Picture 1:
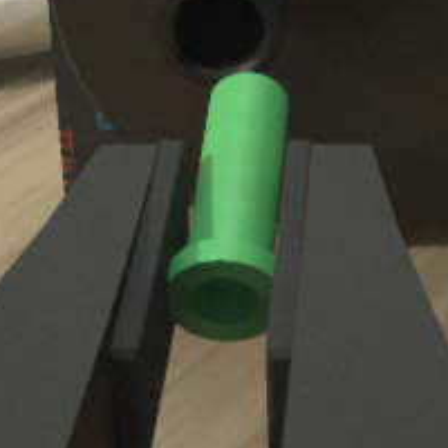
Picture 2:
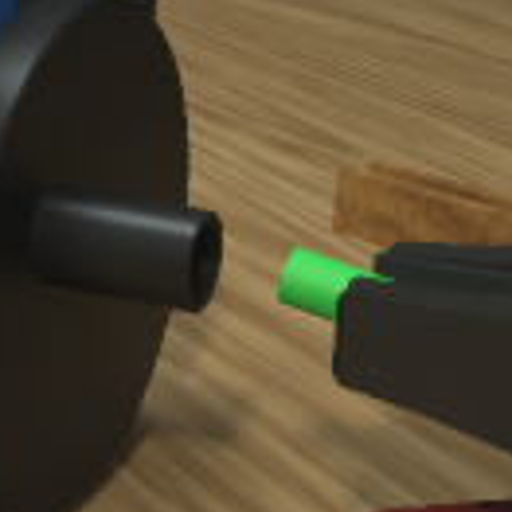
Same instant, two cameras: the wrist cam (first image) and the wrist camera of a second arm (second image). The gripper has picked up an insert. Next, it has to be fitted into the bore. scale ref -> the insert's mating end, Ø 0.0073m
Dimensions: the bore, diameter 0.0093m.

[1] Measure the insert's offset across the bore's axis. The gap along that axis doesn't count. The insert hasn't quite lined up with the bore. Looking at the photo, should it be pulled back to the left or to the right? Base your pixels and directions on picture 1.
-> It should be pulled back to the left.
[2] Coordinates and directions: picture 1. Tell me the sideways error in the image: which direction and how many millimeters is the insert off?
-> Right, 4.1 mm
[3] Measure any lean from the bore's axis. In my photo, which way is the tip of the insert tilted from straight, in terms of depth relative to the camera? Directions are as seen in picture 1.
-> Toward the camera
